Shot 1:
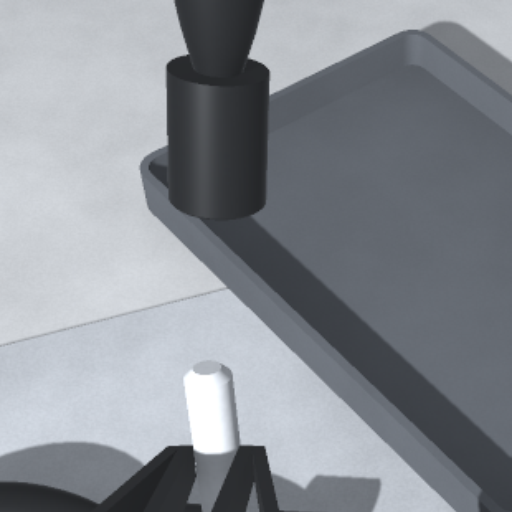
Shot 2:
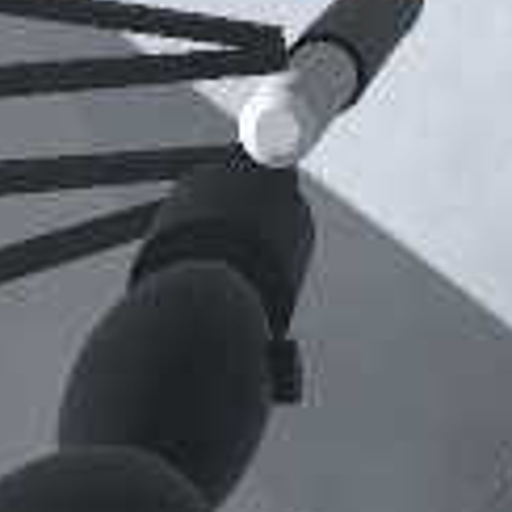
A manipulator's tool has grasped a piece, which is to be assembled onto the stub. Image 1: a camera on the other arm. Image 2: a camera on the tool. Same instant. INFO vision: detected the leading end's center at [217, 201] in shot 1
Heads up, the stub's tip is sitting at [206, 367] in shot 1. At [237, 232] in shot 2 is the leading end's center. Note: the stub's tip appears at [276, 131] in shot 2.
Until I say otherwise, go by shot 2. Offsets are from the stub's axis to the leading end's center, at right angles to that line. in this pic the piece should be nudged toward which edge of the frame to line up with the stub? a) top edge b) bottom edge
a
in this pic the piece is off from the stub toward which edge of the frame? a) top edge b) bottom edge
b
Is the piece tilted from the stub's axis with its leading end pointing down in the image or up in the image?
up
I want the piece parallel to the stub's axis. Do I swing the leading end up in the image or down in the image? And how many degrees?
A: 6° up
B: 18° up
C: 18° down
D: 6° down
D
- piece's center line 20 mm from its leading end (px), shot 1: [218, 24]
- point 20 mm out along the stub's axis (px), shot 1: [187, 218]
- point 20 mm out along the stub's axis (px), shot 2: [240, 173]
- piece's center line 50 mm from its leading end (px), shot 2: [133, 489]
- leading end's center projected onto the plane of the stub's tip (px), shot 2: [276, 179]
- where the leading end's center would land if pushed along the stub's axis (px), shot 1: [236, 368]
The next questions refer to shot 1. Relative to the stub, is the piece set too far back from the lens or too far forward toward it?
Too far forward toward the lens, 1.1 mm.
